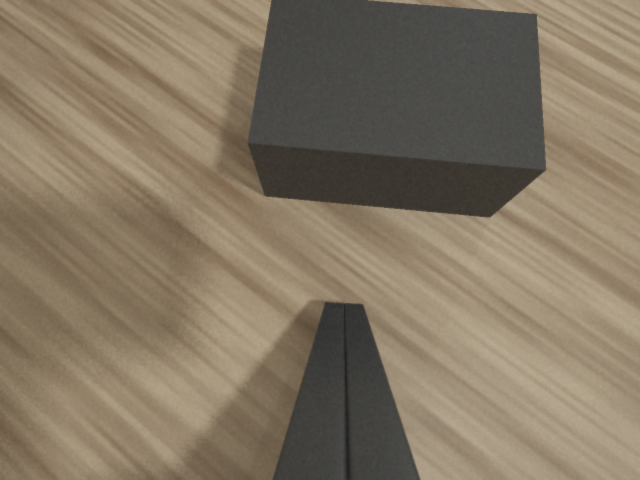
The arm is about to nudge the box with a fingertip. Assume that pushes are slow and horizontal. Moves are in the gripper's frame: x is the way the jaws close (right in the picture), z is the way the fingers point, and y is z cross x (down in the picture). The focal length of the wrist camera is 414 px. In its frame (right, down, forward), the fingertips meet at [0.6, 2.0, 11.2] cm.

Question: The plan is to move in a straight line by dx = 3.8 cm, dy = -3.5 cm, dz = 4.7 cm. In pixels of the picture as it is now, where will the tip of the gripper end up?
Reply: [472, 128]

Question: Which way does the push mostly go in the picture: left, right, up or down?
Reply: up

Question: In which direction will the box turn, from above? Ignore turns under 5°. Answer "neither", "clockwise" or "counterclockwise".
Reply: counterclockwise
